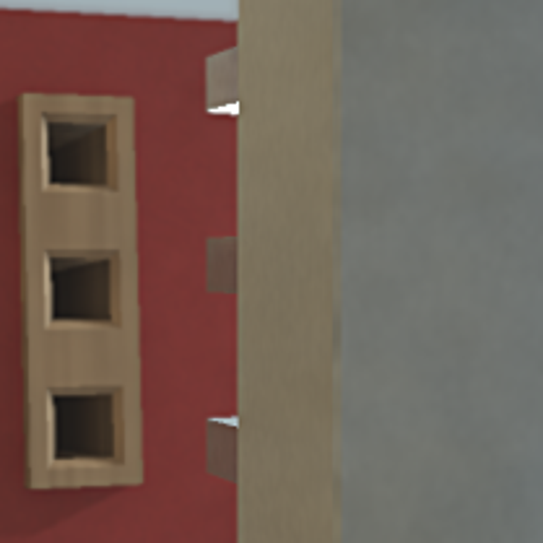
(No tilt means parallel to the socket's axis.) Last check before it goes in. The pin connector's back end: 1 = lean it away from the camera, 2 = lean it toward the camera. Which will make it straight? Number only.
1
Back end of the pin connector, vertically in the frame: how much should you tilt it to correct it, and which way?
4°, up
